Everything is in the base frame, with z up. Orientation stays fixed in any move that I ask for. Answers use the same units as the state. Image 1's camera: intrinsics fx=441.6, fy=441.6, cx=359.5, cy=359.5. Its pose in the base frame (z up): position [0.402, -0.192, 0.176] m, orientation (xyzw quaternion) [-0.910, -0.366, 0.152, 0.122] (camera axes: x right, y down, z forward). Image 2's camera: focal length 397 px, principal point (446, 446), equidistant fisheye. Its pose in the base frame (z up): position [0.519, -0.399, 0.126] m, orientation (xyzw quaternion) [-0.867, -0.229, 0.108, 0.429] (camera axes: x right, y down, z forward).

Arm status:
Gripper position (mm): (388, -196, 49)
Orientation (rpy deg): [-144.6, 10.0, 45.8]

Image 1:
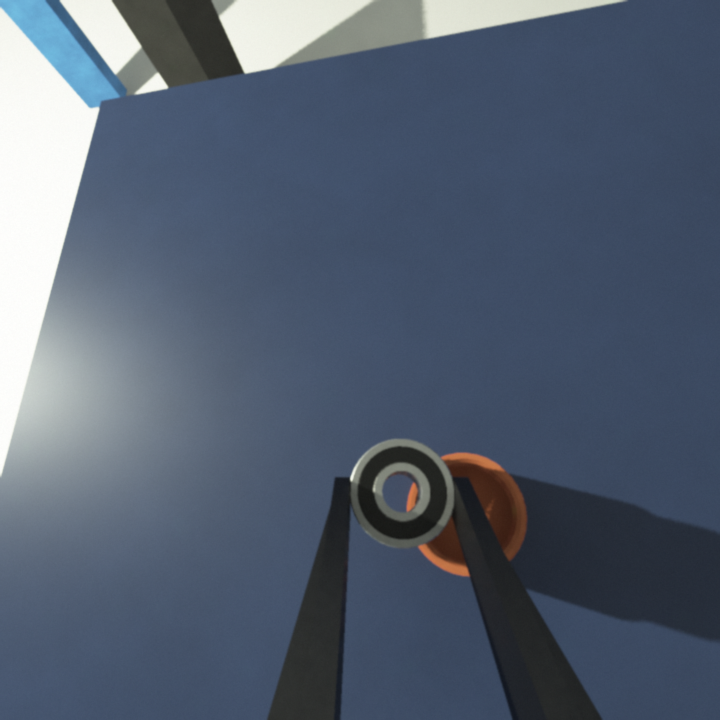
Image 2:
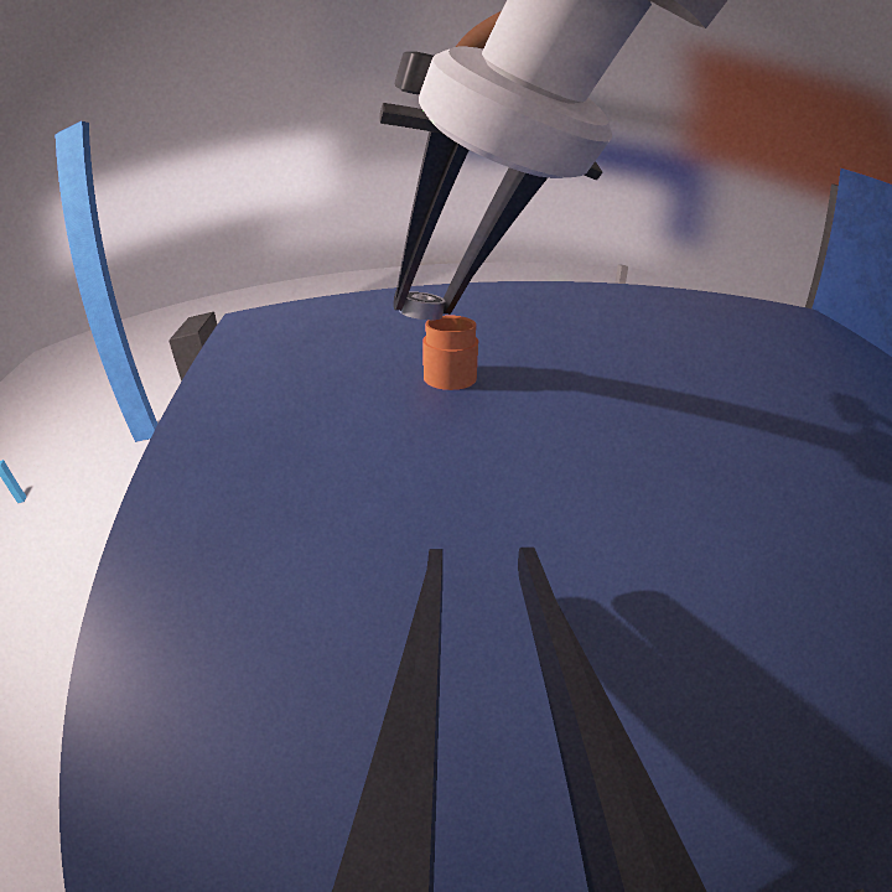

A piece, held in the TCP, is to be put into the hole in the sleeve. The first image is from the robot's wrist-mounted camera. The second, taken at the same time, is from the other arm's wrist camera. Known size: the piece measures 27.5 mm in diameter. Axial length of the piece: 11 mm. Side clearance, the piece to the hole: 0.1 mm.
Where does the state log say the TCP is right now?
(388, -196, 49)

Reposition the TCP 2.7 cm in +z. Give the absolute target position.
(388, -196, 76)
